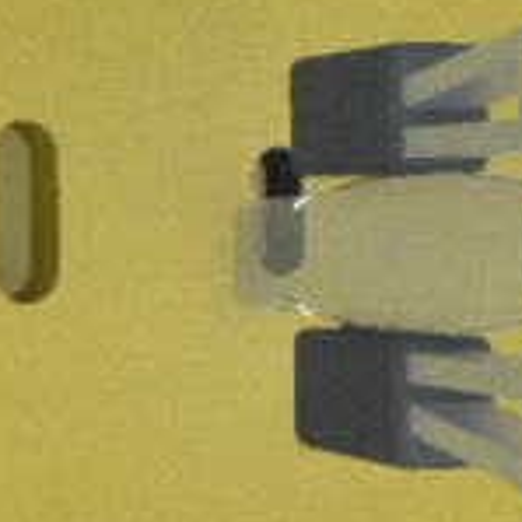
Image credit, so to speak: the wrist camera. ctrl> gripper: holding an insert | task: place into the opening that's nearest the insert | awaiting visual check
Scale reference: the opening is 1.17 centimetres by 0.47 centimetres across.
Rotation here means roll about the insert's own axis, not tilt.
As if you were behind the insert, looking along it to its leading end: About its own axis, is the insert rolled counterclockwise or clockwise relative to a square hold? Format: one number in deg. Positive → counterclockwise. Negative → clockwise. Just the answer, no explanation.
0
